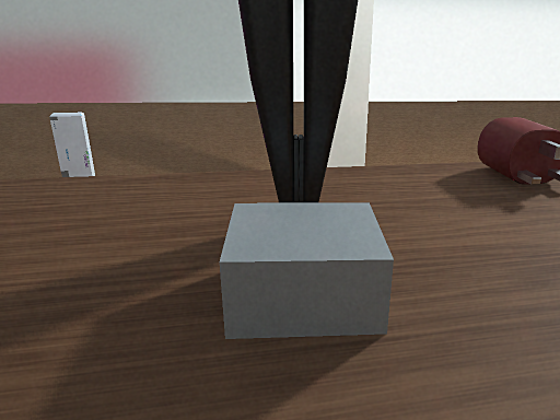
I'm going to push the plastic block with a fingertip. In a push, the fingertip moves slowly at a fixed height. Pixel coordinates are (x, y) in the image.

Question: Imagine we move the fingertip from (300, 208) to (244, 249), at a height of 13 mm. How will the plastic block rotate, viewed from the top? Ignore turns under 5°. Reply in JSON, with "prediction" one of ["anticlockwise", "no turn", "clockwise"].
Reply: {"prediction": "anticlockwise"}
